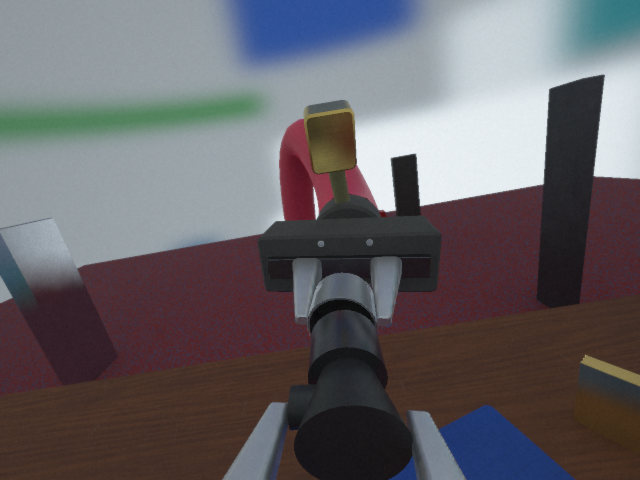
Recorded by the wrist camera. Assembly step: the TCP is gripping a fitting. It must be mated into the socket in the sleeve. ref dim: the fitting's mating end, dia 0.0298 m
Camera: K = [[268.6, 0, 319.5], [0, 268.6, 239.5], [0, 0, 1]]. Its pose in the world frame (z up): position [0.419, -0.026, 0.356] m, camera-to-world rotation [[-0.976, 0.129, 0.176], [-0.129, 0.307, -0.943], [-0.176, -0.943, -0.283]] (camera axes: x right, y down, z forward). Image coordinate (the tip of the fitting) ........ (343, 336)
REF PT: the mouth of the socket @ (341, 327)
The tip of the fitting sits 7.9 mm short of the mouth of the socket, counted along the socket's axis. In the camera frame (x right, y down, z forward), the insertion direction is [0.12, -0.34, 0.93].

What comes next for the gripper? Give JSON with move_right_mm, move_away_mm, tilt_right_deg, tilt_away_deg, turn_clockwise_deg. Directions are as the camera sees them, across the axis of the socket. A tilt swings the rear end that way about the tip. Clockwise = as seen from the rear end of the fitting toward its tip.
{"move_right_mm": -1.4, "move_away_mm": 1.5, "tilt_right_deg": -5, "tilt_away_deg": 0, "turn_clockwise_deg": 0}
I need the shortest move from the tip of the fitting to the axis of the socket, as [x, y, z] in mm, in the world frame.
[1.7, 0.0, -1.2]
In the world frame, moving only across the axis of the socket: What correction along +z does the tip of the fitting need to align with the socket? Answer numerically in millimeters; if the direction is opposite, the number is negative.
-1
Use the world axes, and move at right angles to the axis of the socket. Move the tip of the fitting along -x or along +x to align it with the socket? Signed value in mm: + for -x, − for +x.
-2
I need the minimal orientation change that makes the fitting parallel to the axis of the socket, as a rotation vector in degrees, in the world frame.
[1, 0, -5]
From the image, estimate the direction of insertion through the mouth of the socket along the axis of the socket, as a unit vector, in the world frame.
[0.00, -1.00, 0.04]
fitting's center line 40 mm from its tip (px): (351, 422)
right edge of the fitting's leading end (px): (375, 337)
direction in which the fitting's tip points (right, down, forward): [0.03, -0.34, 0.94]
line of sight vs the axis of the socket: 38 degrees
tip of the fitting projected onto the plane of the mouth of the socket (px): (344, 325)
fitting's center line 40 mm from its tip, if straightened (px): (338, 422)
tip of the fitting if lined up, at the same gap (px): (340, 338)
